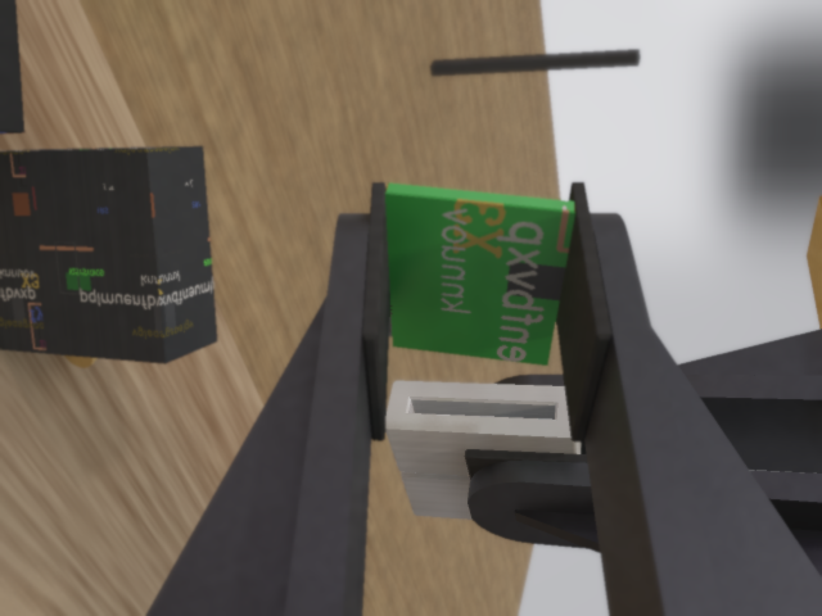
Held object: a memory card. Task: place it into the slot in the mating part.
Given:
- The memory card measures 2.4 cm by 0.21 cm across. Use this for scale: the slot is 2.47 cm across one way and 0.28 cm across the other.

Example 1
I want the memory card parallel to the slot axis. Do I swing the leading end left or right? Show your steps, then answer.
Leading end at (470, 351)
30 mm back along its center line: (479, 208)
If it were straight, that would be at (443, 206)
The difference has a component of 35.0 px right
At about 7.81 px/mm, that's 35.0 / 7.81 = 4.5 mm
Its tail end leans asin(4.5 / 30) = 9° that way, so its leading end points left
Answer: Right
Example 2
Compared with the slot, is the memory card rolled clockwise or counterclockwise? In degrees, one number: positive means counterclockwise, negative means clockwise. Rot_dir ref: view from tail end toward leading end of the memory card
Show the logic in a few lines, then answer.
Across its leading end, its midline runs from (393, 342) to (548, 361)
Matched to the slot, that would run from (393, 342) to (548, 361)
So it's rolled about 0°
Answer: 0
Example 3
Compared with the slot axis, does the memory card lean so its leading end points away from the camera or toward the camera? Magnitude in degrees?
Away, 2°
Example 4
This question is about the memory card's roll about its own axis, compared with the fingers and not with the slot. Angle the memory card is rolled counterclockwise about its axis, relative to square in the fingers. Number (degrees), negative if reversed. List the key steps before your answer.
Across its leading end, its midline runs from (393, 342) to (548, 361)
Square in the fingers, that would run from (392, 351) to (548, 352)
So it's rolled about 9° clockwise
Answer: -9
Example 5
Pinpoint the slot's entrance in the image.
(480, 407)
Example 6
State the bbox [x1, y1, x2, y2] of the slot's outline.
[407, 398, 555, 418]
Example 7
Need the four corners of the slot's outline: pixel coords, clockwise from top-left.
(410, 398), (555, 404), (554, 418), (407, 411)
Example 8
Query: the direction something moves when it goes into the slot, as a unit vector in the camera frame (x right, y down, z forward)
[0.17, 0.66, 0.73]
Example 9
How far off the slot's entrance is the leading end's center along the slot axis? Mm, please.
15.1 mm
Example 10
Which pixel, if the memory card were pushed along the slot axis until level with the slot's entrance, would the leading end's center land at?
(480, 408)
